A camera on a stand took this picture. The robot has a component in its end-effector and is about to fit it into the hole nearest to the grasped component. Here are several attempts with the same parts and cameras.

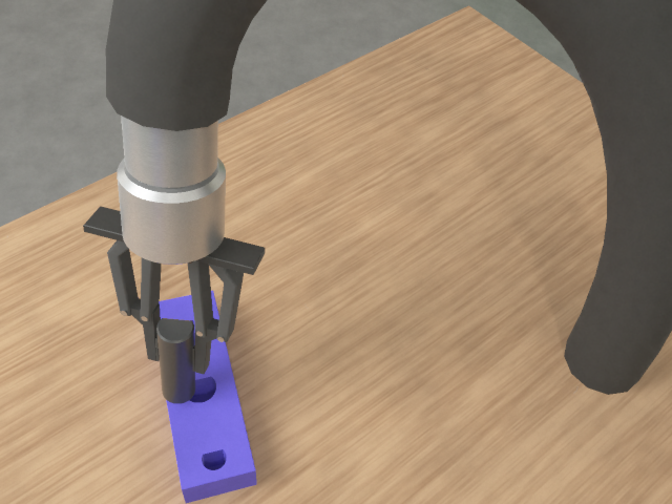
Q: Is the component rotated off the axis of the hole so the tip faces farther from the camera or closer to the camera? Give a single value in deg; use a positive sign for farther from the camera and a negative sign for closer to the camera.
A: -2
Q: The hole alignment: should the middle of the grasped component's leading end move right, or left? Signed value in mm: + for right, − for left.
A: +15.4
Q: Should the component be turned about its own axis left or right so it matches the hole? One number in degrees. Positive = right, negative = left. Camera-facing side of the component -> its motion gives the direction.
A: +18
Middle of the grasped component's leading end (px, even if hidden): x=178, y=390
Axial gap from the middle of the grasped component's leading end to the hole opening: 1.5 mm

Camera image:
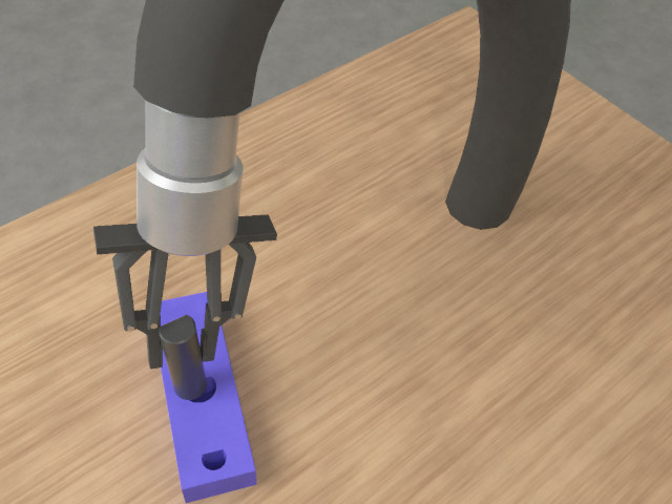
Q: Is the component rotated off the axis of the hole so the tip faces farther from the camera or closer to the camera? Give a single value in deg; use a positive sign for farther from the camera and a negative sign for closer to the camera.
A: 0
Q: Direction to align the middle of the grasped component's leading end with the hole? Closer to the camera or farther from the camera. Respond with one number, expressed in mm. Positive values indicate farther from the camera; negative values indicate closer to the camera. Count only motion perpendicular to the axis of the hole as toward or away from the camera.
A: -2.8
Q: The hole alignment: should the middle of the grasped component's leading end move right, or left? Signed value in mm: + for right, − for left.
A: +6.5
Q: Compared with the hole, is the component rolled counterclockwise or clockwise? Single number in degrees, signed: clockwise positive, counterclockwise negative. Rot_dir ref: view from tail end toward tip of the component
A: -15
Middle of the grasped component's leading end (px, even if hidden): x=190, y=385
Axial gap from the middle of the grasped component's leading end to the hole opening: 1.2 mm
